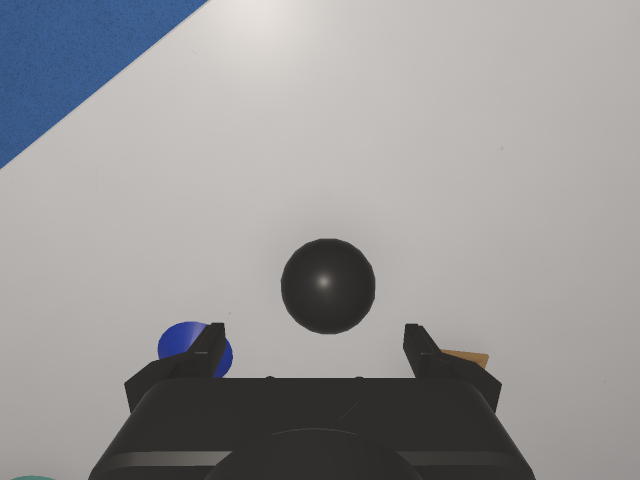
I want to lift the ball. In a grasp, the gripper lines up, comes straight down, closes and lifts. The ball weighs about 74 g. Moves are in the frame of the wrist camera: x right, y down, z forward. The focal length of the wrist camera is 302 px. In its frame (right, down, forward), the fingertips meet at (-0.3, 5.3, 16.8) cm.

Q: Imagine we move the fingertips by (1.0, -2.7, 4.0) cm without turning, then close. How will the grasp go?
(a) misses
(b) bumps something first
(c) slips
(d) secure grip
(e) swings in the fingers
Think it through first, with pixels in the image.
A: Open fingertips: (258, 278) and (402, 278)
Their height above the table: 2.1 cm
Way in: clear.
The fingers overlap it by 4.1 cm from their tips.
Width at the pads: 6.1 cm
Once gripped, the pads press on it head-on.
Weight: about 74 g
Center of mass: (328, 285), 0.0 cm horizontally from the middle of where it's gripped
The pads can hold that.
Answer: d

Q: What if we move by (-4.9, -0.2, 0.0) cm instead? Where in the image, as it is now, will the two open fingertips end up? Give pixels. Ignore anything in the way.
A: (137, 331) and (316, 331)

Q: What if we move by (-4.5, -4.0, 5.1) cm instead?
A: (186, 256) and (323, 257)
